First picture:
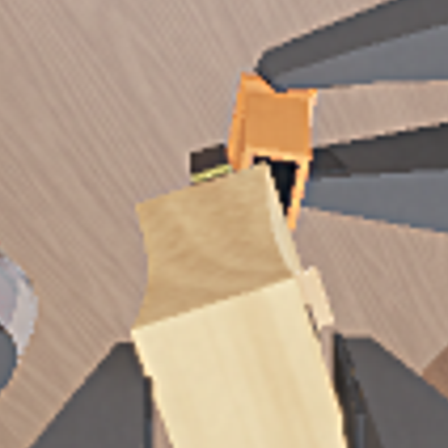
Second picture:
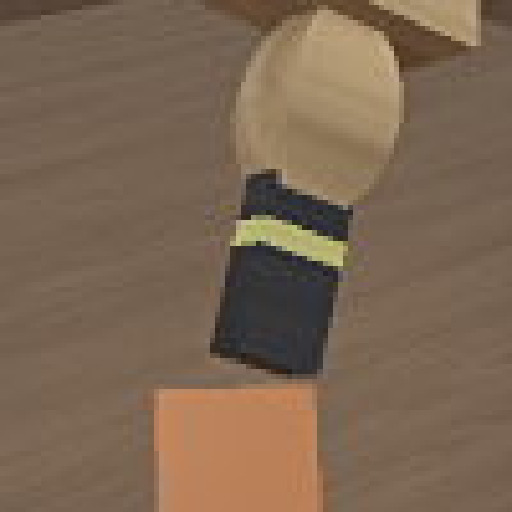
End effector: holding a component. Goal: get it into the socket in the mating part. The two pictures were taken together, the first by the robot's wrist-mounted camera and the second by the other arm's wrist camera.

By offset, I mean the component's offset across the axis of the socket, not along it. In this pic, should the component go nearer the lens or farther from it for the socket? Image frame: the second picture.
Nearer
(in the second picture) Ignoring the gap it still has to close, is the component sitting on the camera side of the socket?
No
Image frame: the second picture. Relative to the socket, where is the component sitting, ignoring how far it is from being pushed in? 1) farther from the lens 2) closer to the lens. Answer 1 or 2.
1
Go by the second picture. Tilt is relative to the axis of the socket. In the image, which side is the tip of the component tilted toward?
Left
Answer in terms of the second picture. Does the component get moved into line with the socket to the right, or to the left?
left
